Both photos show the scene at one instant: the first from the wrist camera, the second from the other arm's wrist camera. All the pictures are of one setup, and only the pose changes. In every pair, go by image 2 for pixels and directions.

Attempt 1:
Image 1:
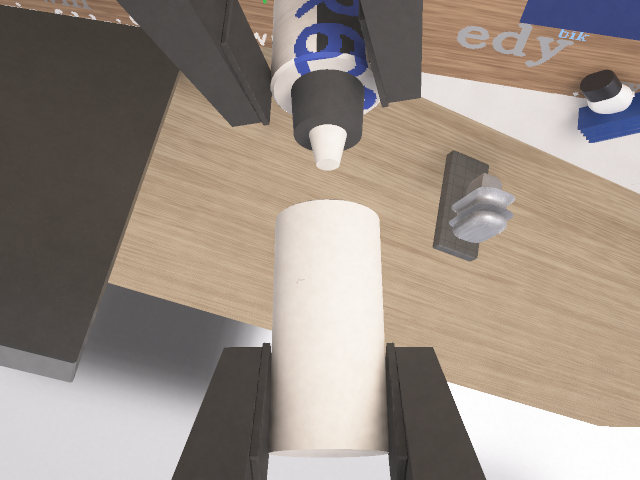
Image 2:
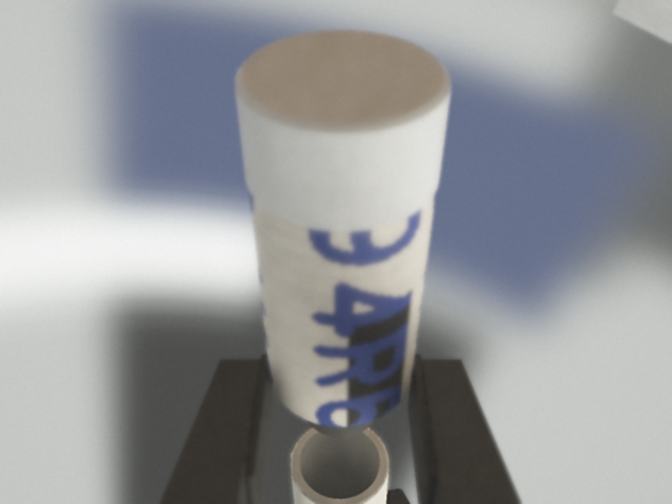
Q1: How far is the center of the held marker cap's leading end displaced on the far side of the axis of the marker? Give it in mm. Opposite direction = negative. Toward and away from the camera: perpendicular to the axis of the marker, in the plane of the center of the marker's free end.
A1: 0
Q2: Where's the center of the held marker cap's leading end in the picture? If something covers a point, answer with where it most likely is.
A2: (339, 460)

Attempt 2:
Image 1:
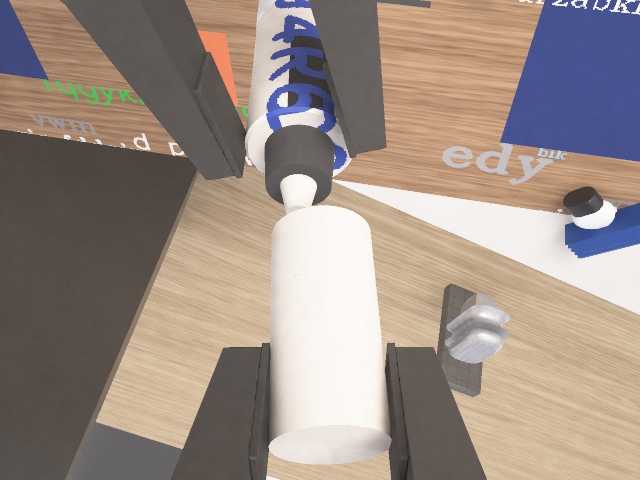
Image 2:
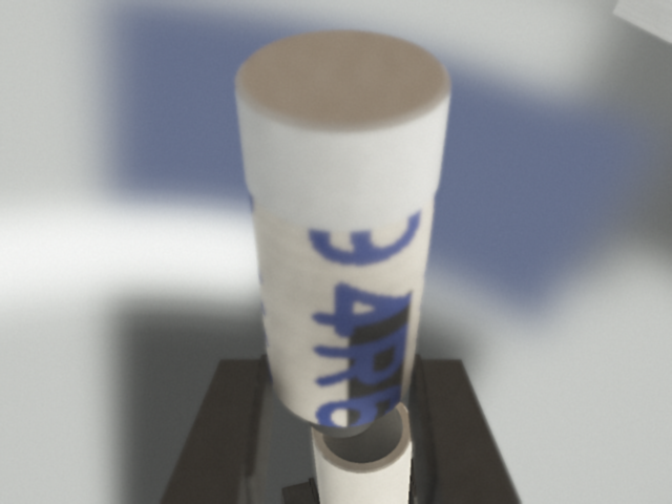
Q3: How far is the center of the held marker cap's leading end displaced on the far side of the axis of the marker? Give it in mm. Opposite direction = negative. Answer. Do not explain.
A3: 2
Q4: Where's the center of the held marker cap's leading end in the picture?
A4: (361, 425)

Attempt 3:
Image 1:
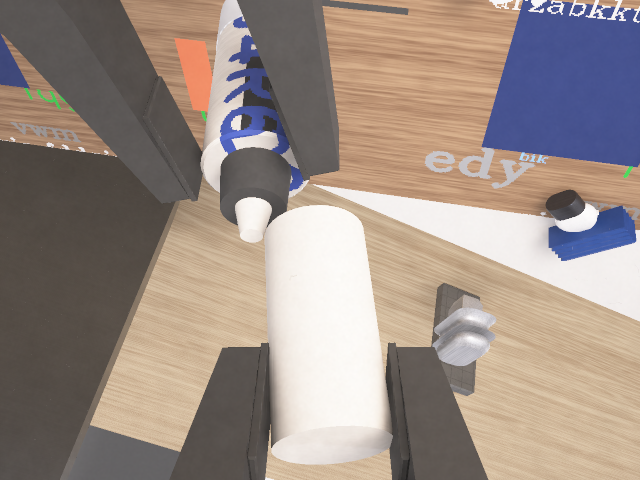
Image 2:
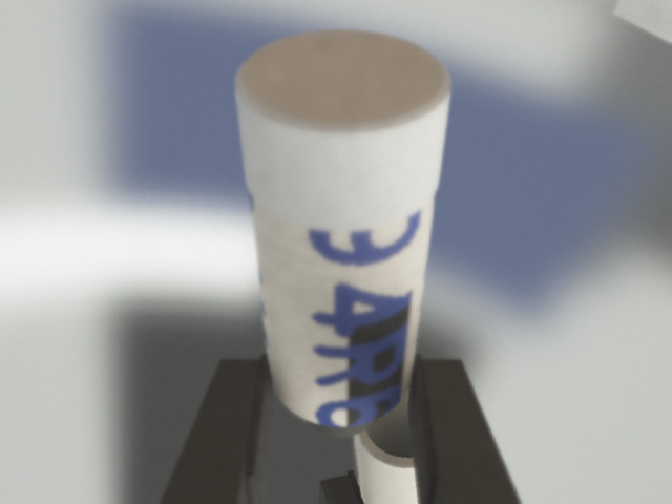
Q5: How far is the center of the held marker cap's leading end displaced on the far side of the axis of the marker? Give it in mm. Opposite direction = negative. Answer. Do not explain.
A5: 3
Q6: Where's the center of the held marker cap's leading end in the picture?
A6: (406, 419)

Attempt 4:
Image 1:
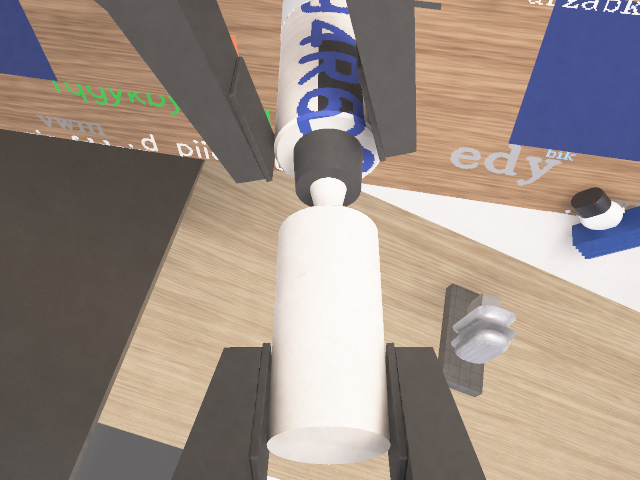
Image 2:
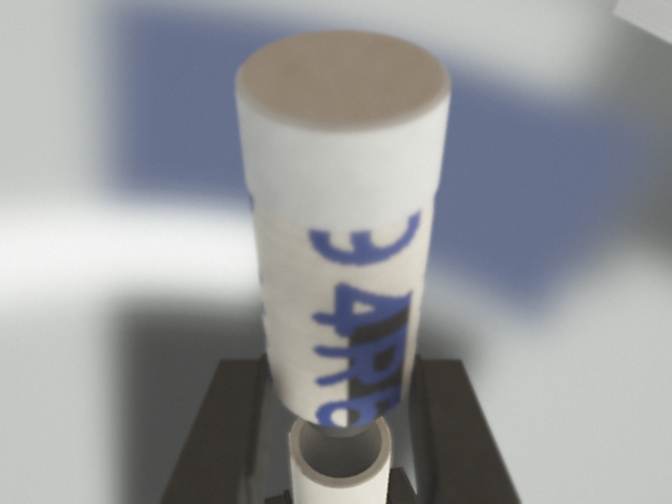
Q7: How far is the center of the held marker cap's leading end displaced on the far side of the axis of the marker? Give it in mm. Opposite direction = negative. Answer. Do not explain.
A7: 0
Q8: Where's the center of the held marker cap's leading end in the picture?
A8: (340, 439)

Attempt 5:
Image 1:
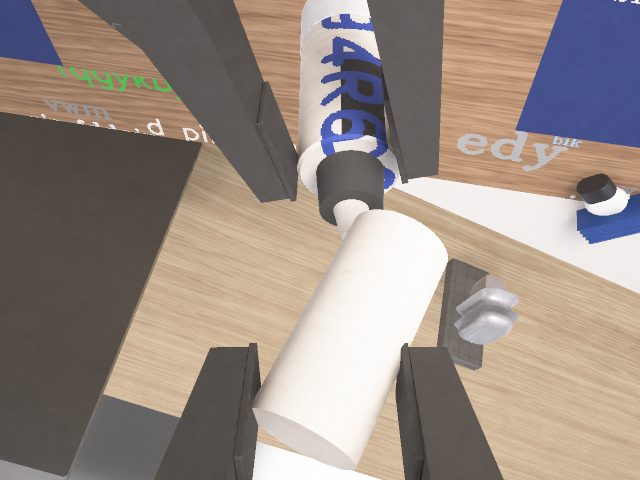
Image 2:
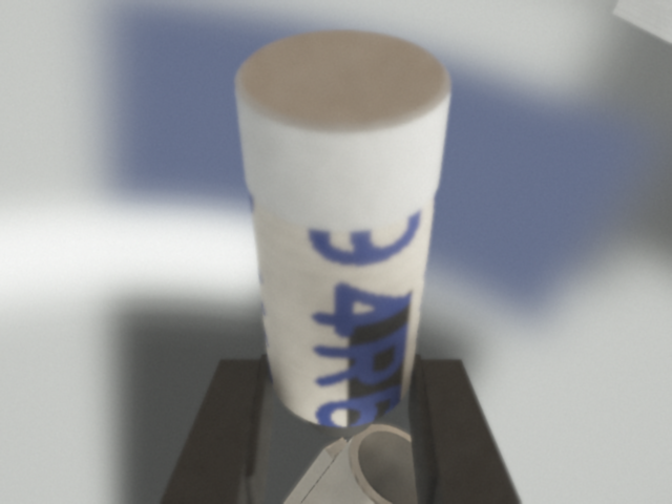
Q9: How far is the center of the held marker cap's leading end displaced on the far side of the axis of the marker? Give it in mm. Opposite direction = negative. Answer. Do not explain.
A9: -3
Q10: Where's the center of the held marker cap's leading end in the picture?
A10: (396, 467)
